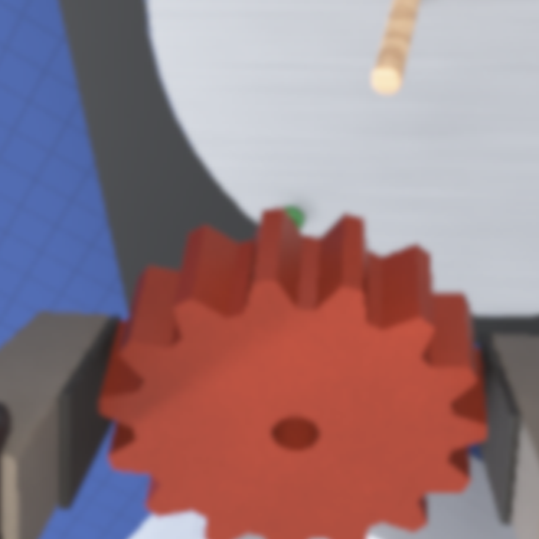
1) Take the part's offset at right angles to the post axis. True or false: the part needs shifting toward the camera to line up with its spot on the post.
True
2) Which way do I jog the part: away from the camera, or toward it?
toward
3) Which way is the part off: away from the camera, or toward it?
away
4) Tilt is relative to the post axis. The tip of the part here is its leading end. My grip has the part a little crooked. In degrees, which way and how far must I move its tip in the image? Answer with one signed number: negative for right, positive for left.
-7°
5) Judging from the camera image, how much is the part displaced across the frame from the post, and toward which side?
2.0 mm toward the left
